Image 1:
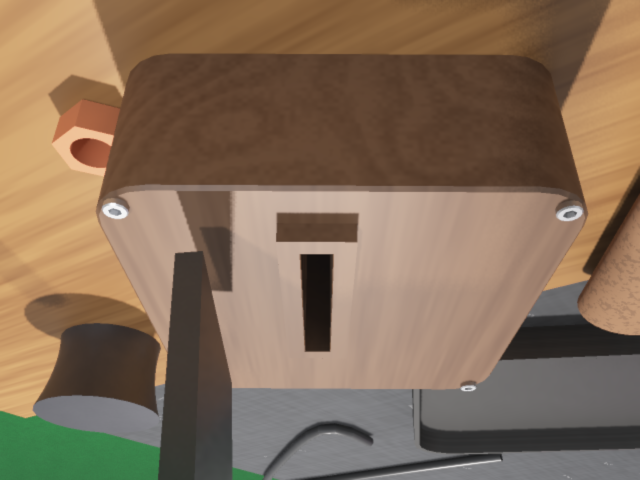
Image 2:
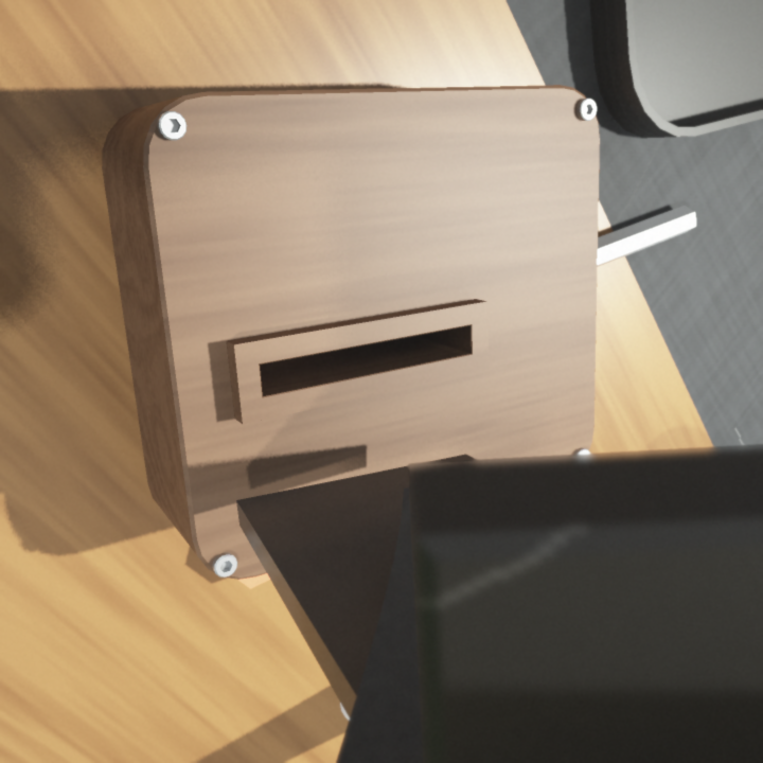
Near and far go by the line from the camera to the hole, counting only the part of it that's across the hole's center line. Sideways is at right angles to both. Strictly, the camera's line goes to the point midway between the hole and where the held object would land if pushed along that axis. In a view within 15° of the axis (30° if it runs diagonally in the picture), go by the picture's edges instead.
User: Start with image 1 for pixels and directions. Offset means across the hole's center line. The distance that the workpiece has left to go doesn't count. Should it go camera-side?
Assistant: No.

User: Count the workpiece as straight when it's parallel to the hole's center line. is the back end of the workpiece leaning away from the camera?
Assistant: no

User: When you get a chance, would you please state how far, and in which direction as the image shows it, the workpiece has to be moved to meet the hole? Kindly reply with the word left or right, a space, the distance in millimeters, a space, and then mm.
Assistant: right 23.6 mm

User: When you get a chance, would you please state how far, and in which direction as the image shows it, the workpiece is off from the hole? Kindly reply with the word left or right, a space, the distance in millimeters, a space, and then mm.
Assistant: left 23.6 mm

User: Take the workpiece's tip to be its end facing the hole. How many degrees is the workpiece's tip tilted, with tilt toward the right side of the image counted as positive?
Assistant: -5°
